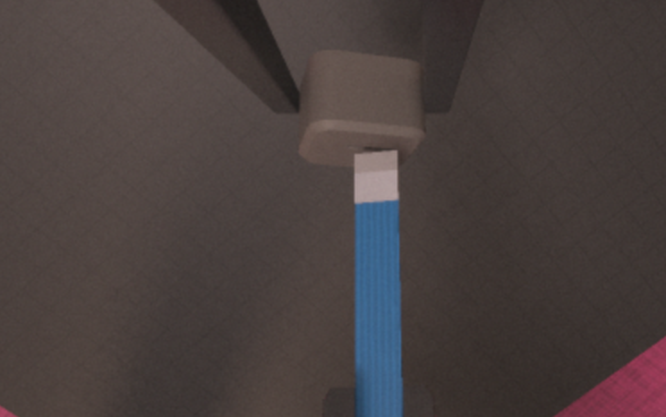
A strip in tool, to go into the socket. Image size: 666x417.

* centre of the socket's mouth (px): [371, 148]
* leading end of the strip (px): [376, 152]
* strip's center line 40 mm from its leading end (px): [378, 362]
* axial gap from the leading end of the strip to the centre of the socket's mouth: 2.7 mm
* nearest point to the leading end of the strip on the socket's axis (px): [371, 161]
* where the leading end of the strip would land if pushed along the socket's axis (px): [376, 139]
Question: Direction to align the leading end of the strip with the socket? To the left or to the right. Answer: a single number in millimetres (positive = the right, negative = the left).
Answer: -0.9
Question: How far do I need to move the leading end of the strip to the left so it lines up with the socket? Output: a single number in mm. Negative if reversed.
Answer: 0.9
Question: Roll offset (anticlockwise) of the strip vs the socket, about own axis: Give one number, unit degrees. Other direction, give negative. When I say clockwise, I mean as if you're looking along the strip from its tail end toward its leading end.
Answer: 29
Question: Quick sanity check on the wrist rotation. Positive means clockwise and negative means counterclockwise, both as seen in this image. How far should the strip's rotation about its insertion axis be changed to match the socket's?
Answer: 29°
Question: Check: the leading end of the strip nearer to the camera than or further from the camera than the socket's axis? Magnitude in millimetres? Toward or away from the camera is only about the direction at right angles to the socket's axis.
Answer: nearer, 5.0 mm
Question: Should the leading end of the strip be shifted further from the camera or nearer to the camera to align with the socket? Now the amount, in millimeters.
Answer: further, 5.0 mm
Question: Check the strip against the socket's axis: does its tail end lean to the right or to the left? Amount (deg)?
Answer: 0 degrees
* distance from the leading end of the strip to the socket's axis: 5.1 mm
